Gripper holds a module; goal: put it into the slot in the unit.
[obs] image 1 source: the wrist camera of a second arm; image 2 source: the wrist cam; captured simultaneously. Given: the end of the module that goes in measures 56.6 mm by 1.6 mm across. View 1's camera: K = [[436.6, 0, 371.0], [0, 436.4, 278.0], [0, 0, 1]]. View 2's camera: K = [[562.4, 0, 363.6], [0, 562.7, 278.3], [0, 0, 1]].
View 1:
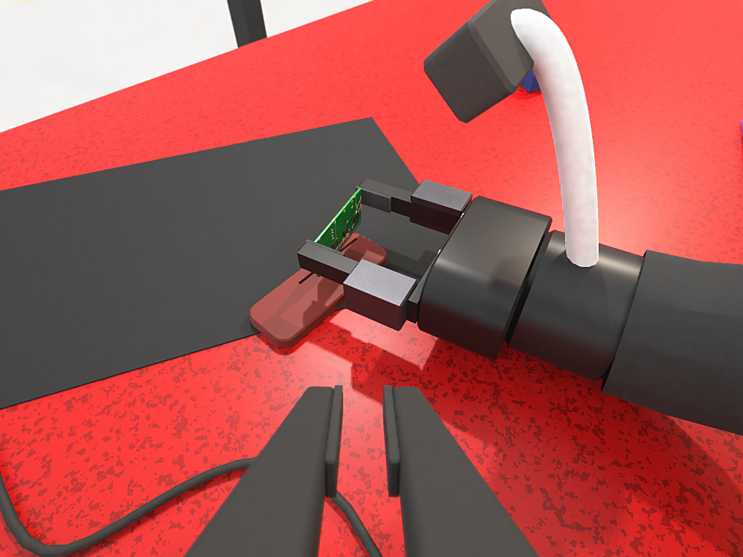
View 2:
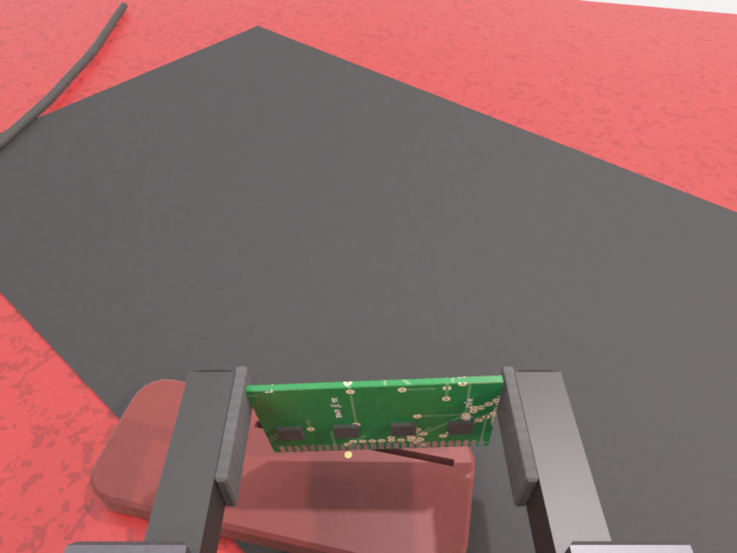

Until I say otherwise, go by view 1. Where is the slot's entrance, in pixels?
(329, 259)

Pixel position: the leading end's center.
(340, 248)

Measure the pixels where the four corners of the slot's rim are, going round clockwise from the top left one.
(298, 282), (355, 238), (357, 239), (300, 283)

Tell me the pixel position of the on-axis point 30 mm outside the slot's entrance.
(325, 228)

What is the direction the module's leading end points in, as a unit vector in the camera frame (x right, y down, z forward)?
[-0.02, 0.59, 0.81]

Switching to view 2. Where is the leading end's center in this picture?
(380, 446)

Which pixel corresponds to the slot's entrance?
(351, 442)

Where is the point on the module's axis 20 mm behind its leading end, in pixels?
(376, 412)

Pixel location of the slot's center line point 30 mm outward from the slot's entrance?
(347, 382)

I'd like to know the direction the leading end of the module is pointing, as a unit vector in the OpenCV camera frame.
[0.07, 0.64, 0.77]

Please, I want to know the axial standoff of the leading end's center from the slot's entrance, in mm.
6.6

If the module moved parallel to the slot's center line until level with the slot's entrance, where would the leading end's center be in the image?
(380, 458)

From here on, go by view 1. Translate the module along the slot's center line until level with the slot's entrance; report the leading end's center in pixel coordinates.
(340, 255)

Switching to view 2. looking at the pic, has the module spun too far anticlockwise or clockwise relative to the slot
anticlockwise

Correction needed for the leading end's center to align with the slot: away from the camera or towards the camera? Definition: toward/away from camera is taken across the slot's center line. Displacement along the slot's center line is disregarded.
Away

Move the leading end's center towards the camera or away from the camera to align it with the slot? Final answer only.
Away

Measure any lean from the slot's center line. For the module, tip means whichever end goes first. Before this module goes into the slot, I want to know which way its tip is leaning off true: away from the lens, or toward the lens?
Away from the lens

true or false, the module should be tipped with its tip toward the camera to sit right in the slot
true

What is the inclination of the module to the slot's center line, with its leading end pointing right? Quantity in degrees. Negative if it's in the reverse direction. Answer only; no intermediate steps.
+3

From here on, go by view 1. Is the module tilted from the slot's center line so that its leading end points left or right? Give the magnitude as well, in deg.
1° left

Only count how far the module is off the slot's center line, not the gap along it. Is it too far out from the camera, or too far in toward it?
Too far out from the camera, 3.6 mm.

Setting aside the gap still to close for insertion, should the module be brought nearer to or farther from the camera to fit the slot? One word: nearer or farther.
nearer
